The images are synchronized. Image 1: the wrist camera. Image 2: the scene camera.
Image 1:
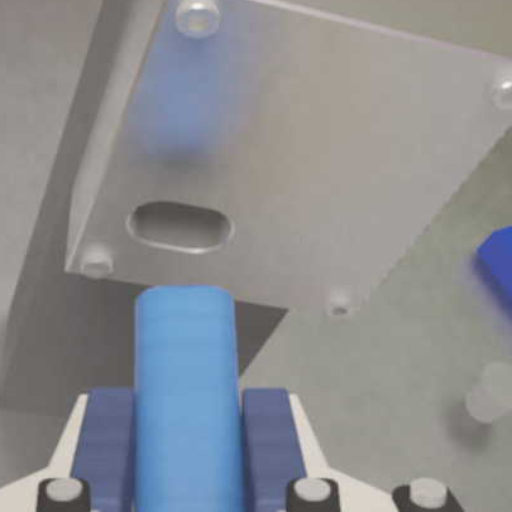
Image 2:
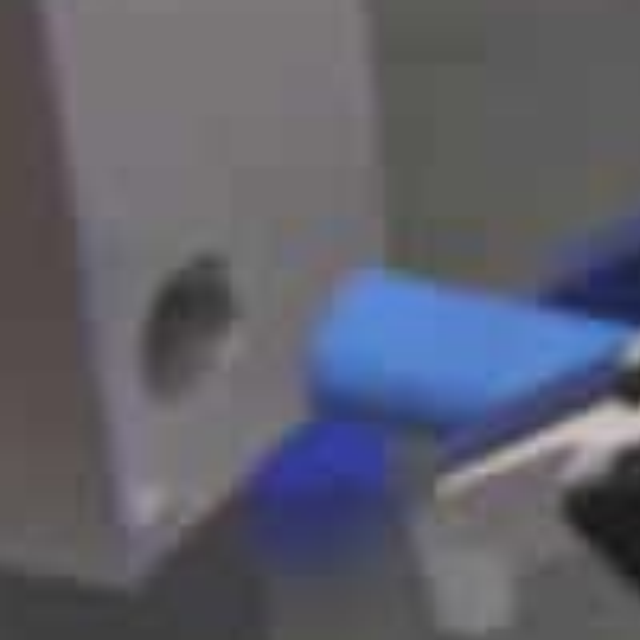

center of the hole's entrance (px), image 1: (180, 227)
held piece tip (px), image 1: (184, 297)
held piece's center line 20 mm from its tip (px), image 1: (187, 404)
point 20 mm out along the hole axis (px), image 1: (180, 317)
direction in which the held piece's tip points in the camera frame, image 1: [-0.03, -0.81, 0.59]
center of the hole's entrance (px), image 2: (192, 331)
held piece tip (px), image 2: (334, 342)
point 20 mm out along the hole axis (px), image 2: (365, 358)
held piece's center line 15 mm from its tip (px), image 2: (470, 372)
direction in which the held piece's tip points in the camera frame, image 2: [-0.96, -0.23, 0.17]
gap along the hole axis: 16.4 mm
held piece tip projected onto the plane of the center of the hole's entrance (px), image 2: (193, 320)
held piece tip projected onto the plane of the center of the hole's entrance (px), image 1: (183, 225)
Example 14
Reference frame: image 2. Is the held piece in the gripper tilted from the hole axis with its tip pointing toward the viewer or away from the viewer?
toward
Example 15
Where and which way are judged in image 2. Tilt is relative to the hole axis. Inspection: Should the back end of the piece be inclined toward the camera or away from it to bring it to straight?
The back end should be inclined 4.6° toward the camera.
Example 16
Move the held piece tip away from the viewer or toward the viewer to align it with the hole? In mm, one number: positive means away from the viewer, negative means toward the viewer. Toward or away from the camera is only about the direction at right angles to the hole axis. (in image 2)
0.2
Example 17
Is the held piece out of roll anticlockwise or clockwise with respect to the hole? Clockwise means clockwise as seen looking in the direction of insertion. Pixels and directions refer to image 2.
anticlockwise
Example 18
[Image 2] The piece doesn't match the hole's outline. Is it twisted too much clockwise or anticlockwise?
anticlockwise
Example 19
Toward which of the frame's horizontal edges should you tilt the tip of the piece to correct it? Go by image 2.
Toward the bottom edge
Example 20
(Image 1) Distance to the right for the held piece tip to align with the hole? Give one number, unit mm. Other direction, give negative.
-0.7
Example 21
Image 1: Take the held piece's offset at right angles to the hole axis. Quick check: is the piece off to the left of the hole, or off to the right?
It's off to the right.
